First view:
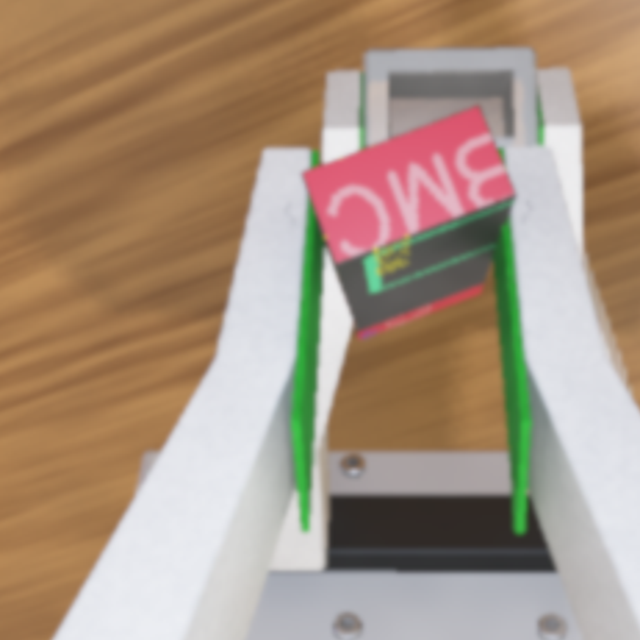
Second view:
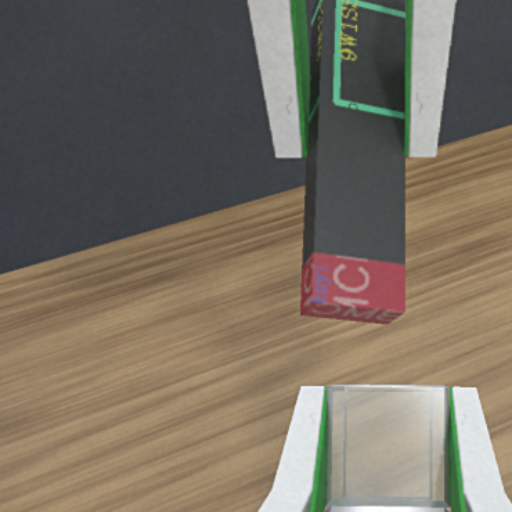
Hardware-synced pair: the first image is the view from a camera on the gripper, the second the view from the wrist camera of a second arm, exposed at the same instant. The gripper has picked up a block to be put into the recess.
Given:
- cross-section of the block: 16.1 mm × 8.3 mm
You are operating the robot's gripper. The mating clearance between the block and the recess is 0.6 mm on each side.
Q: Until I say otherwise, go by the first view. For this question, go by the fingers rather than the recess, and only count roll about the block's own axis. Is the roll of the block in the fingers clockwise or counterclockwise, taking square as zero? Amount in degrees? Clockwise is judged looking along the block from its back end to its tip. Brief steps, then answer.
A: Across its tip, its midline runs from (347, 308) to (467, 262)
Square in the fingers, that would run from (343, 285) to (472, 285)
So it's rolled about 21° counterclockwise
So: 21° counterclockwise
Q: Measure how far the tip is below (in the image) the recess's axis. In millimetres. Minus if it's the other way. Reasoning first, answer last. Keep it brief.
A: Tip at (407, 285), recess at (451, 104)
Gap along the axis ≈ 10.5 mm
Pushed straight in, it lands at (407, 289)
Its miss has a component of 184.9 px down in the image
Scale that way ≈ 7.44 px/mm
Offset = 184.9 / 7.44 = 24.9 mm
So: 24.9
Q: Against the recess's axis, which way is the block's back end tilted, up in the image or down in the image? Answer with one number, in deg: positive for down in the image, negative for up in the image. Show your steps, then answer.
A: Tip at (407, 285)
50 mm back along its center line: (408, 208)
If it were straight, that would be at (407, 259)
The difference has a component of 51.5 px up in the image
At about 11.16 px/mm, that's 51.5 / 11.16 = 4.6 mm
Its back end leans asin(4.6 / 50) = 5° that way, so its tip points down in the image
So: -5
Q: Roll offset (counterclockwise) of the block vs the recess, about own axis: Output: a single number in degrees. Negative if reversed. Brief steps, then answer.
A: Across its tip, its midline runs from (347, 308) to (467, 262)
Matched to the recess, that would run from (343, 285) to (472, 285)
So it's rolled about 21° counterclockwise
So: 21
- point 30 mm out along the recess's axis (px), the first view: (458, 58)
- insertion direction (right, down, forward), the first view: [0.05, 0.20, 0.98]
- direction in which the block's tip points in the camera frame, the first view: [0.04, 0.29, 0.96]
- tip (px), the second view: (352, 314)
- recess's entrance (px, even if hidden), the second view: (388, 388)
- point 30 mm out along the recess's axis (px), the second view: (388, 245)
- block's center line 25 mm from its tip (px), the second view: (354, 179)
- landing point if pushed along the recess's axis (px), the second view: (351, 375)
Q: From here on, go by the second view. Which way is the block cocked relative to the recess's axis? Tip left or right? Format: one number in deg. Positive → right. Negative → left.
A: 0
